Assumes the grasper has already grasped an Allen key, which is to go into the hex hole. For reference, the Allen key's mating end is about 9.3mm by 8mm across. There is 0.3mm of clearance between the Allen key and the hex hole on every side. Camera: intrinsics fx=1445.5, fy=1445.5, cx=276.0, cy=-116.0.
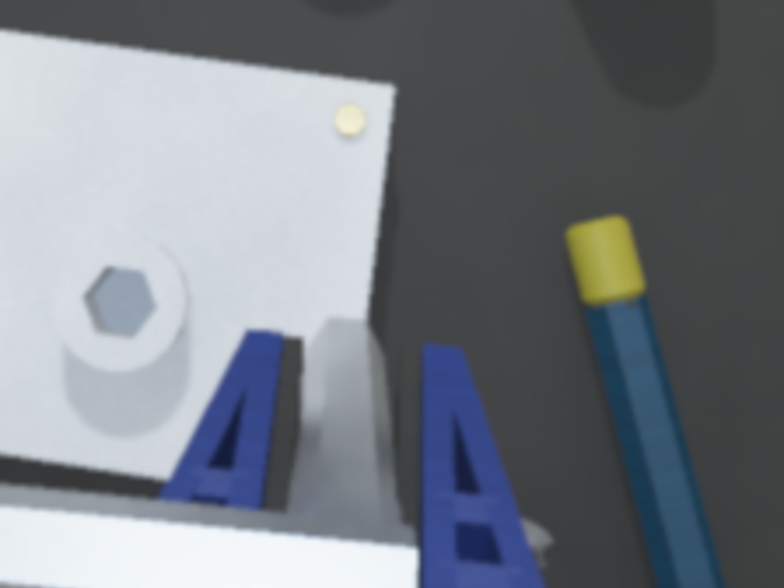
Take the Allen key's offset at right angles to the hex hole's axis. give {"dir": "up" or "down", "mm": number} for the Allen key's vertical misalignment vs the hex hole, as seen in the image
{"dir": "down", "mm": 5}

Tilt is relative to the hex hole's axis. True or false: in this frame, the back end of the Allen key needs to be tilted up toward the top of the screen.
True

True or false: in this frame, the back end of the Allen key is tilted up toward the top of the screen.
False

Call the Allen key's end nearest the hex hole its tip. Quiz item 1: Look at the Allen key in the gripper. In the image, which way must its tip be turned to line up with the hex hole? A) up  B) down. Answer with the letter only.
B

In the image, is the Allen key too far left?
No
